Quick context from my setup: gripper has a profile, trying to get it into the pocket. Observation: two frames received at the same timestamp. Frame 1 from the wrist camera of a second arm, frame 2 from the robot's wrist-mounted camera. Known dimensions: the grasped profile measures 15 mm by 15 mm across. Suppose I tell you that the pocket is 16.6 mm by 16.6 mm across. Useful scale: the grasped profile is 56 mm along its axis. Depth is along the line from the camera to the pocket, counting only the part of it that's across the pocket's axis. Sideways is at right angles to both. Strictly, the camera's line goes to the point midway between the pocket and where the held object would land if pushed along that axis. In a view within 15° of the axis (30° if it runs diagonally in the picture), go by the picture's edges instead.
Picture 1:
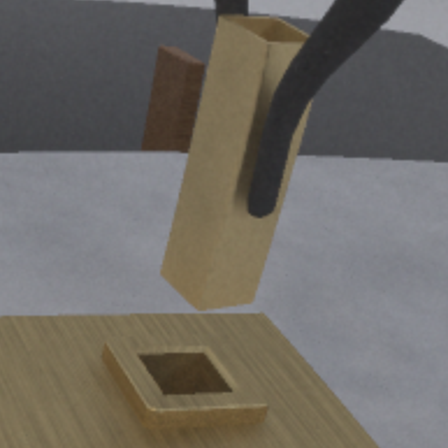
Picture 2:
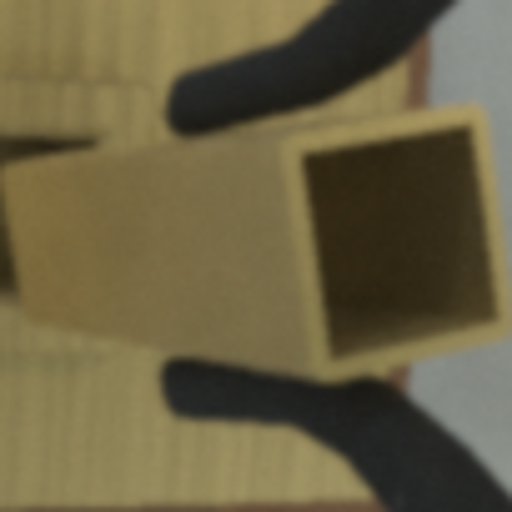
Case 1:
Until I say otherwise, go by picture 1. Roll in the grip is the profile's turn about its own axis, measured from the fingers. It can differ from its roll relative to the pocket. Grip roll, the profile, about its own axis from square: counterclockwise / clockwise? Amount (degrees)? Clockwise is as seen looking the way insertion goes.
13° counterclockwise
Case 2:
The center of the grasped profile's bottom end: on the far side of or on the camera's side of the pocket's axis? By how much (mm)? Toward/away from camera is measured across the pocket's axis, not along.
0.1 mm to the camera's side
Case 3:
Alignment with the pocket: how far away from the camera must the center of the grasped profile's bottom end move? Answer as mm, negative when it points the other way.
0.1
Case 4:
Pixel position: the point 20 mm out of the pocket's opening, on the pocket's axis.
[206, 287]
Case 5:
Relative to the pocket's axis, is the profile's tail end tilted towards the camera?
Yes
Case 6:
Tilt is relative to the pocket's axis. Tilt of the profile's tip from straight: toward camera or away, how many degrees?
Away, 4°
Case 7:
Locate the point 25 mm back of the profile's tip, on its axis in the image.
[235, 179]
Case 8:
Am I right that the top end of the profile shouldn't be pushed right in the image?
Yes
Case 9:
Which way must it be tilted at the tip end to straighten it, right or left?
right
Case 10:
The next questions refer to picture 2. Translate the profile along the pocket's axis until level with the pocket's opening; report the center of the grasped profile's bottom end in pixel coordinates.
[23, 215]
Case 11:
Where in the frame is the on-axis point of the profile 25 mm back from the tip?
[199, 235]
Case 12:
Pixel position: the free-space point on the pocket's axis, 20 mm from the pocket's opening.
[87, 233]
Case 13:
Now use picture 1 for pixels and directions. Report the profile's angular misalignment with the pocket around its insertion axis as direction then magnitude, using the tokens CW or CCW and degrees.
CCW 11
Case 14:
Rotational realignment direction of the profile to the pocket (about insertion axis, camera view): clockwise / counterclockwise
clockwise
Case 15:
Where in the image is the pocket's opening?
[186, 369]
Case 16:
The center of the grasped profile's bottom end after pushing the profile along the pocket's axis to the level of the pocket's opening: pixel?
[186, 369]
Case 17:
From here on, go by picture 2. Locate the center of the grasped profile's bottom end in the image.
[88, 232]
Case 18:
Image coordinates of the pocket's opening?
[23, 216]
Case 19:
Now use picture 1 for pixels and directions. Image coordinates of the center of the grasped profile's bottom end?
[206, 287]
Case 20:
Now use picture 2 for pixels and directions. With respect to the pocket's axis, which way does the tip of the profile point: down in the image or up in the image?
Down
